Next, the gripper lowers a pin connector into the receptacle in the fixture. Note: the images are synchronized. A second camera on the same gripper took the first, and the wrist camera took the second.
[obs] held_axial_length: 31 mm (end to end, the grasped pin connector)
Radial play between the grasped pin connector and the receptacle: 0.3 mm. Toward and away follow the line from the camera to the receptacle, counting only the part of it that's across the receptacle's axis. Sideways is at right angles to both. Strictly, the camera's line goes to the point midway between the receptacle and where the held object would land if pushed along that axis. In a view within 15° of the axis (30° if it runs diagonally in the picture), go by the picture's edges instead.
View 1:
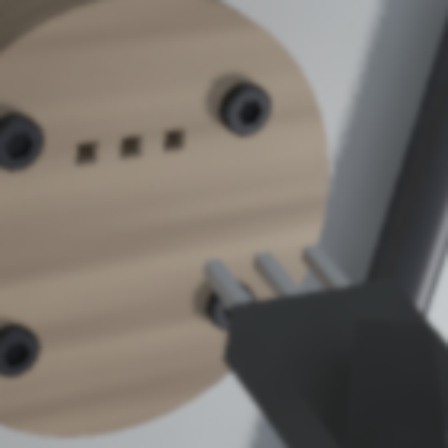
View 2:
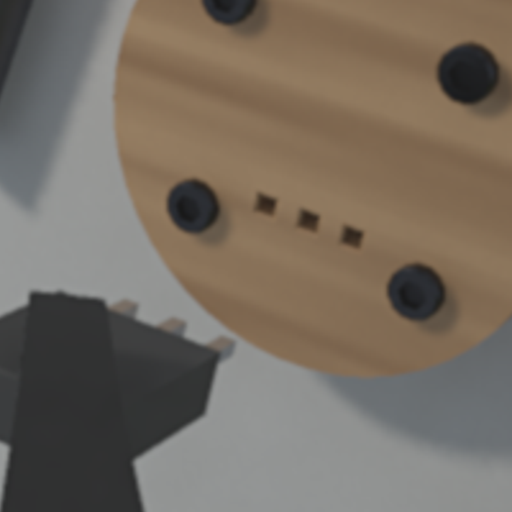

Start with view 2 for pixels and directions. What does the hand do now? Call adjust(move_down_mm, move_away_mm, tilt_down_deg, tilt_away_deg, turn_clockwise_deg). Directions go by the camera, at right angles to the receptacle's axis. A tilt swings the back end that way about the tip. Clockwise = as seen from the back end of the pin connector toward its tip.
adjust(-1.7, 0.7, 2, 9, 0)
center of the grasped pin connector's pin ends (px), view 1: (261, 259)
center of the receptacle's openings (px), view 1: (130, 146)
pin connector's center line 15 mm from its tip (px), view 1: (336, 353)
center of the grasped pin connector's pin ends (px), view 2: (178, 326)
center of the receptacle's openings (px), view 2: (308, 222)
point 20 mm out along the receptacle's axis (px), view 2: (212, 283)
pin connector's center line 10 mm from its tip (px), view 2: (130, 352)
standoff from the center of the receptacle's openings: 29 mm
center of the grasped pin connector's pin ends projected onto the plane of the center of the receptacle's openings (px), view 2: (321, 233)
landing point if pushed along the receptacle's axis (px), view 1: (116, 143)
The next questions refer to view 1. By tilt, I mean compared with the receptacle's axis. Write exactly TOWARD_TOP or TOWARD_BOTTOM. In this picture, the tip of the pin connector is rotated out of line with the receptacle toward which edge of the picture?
TOWARD_TOP
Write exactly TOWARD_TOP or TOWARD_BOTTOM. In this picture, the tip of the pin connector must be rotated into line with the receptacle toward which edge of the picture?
TOWARD_BOTTOM
